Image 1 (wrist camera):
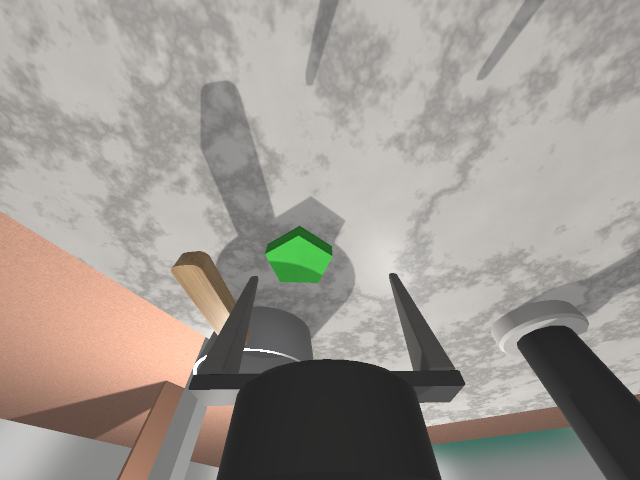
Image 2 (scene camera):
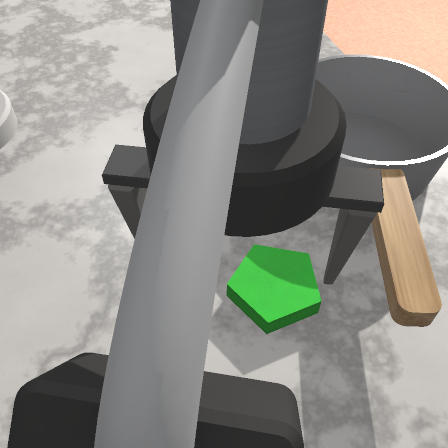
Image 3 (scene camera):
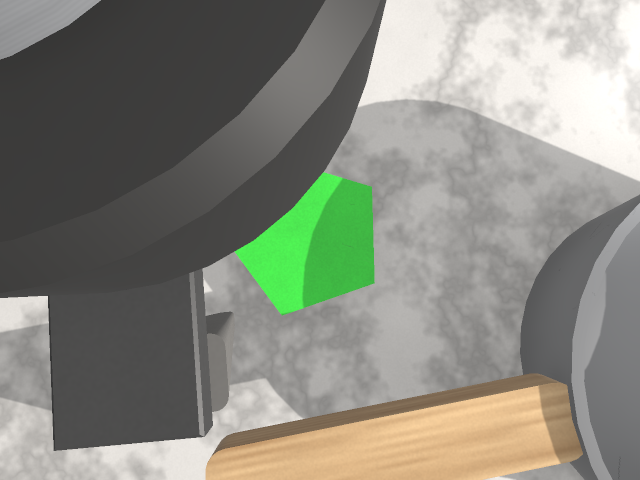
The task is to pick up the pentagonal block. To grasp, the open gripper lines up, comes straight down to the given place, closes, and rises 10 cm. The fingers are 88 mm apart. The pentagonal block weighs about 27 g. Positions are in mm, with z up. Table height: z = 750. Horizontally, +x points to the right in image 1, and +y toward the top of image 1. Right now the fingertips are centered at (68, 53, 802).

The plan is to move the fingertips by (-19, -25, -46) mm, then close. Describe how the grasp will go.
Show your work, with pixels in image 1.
Open fingertips: (252, 258) and (350, 256)
Their height above the table: 6 mm
Way in: clear.
The fingers overlap it by 8 mm from their tips.
Width at the pads: 51 mm
Once gripped, the pads press on it about 20° from head-on.
Weight: about 27 g
Center of mass: (299, 258), 1 mm horizontally from the middle of where it's gripped
The pads can hold that.
Answer: It's held firmly, and lifts cleanly.

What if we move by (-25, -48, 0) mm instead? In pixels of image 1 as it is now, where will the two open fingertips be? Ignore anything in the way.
(236, 319) and (346, 317)
